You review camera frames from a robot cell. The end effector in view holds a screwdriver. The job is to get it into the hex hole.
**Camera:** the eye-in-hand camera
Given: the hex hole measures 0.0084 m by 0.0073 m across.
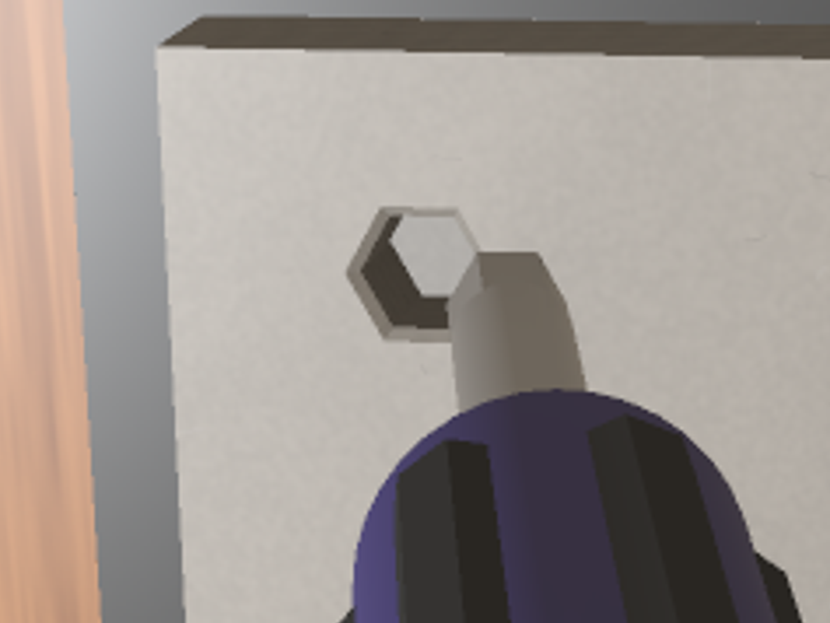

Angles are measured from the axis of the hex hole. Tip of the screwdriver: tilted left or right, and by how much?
Left by 14°
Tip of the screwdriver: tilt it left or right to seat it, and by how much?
Right by 14°
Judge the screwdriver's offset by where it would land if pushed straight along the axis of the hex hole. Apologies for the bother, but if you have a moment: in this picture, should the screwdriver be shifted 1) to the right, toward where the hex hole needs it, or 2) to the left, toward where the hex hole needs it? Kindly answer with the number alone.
2
